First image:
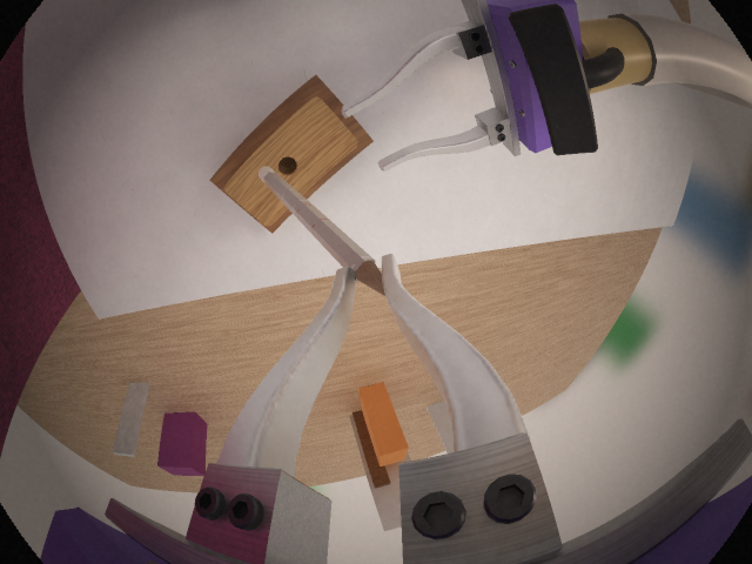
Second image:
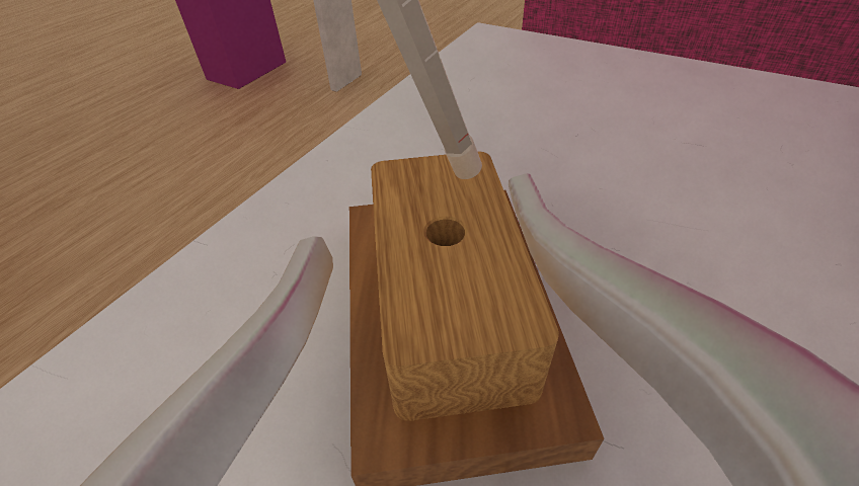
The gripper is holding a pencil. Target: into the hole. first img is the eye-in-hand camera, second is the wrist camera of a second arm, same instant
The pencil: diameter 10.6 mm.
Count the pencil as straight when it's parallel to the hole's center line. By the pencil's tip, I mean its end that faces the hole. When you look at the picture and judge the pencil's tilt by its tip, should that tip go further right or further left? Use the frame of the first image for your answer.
The tip should go further right.
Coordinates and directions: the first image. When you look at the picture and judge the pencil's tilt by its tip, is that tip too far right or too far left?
The tip is too far left.
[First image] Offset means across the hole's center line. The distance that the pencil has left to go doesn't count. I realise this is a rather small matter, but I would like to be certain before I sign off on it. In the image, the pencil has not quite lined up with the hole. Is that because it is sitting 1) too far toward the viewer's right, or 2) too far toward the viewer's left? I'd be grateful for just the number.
2
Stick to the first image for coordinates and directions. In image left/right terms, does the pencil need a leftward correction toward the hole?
No
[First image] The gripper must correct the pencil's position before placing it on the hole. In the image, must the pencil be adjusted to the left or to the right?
To the right
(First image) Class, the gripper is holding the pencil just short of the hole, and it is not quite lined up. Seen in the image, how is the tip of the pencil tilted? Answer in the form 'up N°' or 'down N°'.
up 8°
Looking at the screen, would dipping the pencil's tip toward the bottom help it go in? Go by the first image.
Yes
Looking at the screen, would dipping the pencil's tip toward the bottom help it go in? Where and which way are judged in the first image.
Yes
